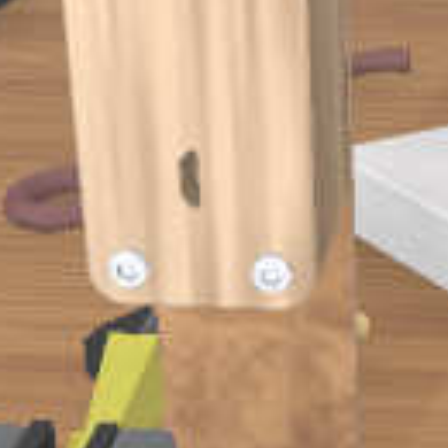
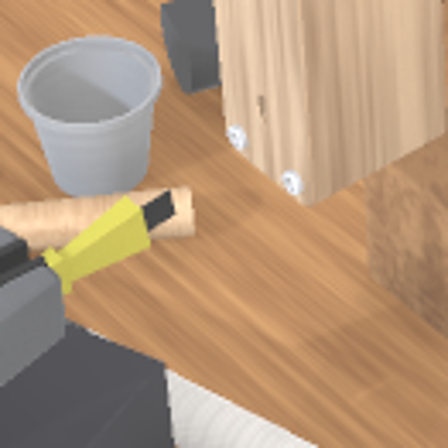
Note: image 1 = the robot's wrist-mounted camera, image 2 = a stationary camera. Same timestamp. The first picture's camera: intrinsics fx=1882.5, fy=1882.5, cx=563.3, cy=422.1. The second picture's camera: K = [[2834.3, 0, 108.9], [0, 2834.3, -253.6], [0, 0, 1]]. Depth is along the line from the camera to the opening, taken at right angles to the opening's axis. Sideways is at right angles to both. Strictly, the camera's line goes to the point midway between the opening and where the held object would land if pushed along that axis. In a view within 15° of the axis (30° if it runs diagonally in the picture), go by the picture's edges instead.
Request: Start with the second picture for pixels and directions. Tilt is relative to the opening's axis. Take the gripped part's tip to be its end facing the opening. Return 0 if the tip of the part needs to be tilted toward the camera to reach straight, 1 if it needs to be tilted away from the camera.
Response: 1

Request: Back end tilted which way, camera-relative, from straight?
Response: Away from the camera.

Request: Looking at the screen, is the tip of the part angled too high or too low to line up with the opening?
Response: Too high

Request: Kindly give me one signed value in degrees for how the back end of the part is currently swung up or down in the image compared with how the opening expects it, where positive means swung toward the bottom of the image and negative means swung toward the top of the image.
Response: +4.1°

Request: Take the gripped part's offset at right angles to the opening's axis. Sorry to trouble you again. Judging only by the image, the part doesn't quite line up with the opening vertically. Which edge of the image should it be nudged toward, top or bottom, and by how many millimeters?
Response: Top, 7.4 mm

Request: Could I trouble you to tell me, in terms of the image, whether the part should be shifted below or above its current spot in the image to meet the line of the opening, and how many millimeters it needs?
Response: Above, 7.4 mm

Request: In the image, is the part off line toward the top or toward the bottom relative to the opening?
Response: Toward the bottom

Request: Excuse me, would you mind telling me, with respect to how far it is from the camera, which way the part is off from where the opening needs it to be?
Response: Too far from the camera
